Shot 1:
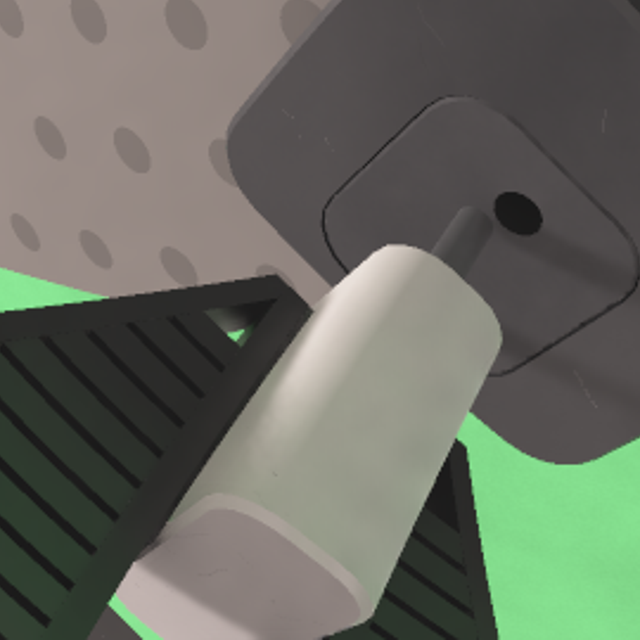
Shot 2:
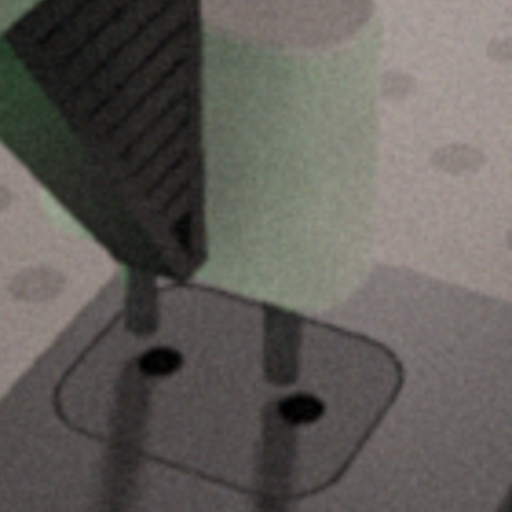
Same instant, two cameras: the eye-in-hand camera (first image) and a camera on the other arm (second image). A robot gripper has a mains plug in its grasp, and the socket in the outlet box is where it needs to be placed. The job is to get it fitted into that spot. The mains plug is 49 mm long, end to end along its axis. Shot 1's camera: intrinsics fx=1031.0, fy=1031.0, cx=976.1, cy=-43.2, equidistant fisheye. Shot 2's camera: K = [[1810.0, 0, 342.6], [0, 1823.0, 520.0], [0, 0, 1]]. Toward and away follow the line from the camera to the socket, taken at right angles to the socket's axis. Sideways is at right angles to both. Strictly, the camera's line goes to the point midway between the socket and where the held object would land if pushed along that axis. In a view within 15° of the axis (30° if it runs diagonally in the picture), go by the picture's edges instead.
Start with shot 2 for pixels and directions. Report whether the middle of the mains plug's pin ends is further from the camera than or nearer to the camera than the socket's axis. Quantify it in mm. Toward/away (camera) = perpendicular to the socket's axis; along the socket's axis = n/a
further, 4 mm

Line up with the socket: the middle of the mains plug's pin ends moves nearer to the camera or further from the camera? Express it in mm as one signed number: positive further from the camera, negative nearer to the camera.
-4

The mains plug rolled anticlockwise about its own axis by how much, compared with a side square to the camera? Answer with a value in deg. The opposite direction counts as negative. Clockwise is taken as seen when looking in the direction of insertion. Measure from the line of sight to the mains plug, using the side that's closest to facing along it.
-31

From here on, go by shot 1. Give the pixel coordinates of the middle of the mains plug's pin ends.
(429, 258)

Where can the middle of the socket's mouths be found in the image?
(469, 251)

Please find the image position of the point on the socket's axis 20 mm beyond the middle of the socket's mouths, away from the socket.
(395, 370)

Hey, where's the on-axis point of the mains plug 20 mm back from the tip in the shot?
(353, 375)

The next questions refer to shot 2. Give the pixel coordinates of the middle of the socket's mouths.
(229, 385)

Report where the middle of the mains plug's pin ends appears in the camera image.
(211, 352)

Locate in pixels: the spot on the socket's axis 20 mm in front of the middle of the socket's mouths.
(221, 248)

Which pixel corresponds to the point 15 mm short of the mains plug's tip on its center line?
(207, 251)

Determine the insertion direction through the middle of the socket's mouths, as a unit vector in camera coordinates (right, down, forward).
[0.00, 0.70, 0.72]

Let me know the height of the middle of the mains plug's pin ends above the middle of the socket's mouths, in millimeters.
2 mm

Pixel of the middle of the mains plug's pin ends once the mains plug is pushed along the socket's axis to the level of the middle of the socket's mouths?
(212, 362)

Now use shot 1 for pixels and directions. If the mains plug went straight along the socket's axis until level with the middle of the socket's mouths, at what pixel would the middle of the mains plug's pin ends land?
(435, 249)

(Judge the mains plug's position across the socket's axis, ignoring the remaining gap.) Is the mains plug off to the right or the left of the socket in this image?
The left

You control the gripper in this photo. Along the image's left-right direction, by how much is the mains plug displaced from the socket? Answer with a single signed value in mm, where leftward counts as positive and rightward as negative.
+3 mm

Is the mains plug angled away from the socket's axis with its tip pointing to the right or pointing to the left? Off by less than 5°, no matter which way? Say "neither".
neither
